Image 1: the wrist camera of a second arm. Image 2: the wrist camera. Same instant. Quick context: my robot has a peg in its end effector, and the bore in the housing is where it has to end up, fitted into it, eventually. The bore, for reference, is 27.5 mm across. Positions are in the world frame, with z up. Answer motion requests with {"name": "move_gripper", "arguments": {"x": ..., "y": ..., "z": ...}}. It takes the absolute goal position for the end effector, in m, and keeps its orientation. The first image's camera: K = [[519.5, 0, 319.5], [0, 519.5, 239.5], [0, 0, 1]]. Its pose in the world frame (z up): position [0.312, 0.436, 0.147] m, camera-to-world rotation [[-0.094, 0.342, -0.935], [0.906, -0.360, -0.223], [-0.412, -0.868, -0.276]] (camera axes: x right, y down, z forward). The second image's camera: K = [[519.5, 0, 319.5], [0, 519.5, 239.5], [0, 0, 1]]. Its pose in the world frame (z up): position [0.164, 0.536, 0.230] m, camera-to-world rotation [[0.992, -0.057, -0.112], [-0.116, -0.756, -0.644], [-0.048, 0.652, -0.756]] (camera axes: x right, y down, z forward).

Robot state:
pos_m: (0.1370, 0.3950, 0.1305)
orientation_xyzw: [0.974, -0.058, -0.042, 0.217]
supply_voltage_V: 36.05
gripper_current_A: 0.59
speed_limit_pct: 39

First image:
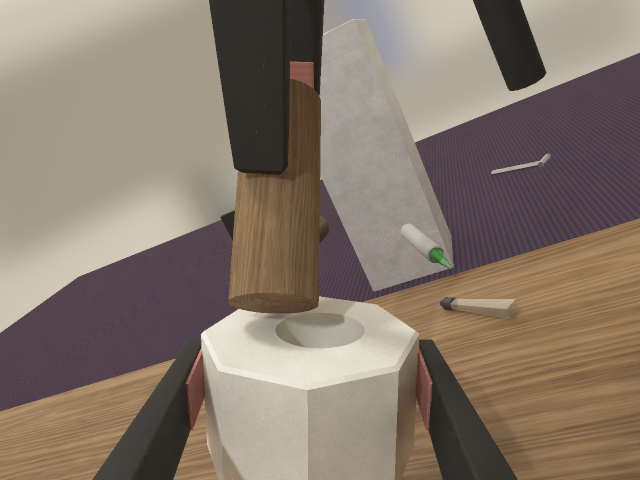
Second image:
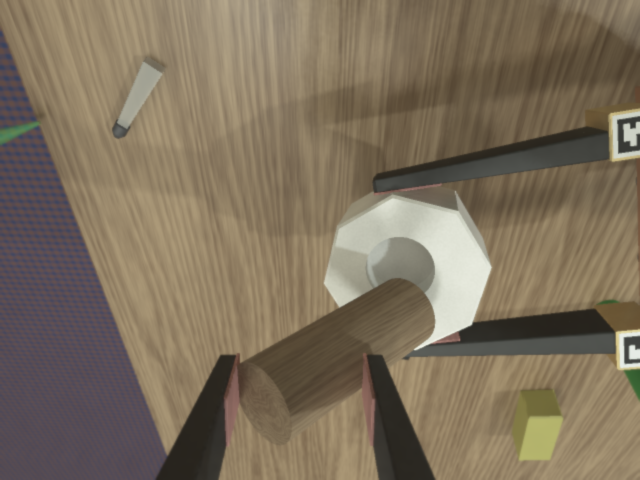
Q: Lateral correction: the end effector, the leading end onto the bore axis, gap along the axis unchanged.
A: {"name": "move_gripper", "arguments": {"x": 0.1349, "y": 0.4076, "z": 0.1247}}
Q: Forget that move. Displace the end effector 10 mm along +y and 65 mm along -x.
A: {"name": "move_gripper", "arguments": {"x": 0.0720, "y": 0.4050, "z": 0.1305}}
